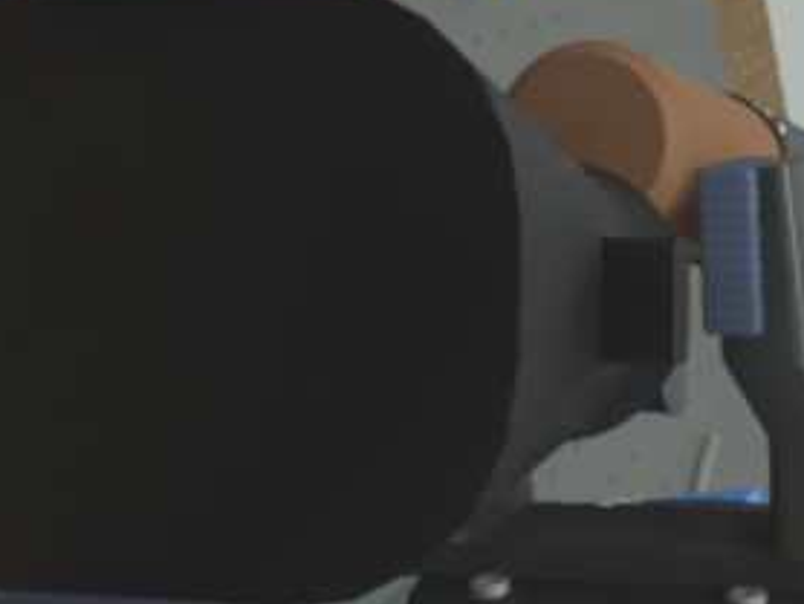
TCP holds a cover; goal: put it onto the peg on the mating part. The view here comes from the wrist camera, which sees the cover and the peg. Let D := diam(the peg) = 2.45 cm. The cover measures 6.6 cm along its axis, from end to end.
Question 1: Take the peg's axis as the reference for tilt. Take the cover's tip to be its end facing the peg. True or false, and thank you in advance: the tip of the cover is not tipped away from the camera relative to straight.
True

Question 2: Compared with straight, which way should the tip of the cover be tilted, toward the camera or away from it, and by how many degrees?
Away from the camera, 2°

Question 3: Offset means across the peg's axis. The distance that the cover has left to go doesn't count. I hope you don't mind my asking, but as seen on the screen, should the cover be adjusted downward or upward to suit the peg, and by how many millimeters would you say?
Upward, 19.0 mm

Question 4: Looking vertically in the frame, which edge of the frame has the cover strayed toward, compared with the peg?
The bottom edge
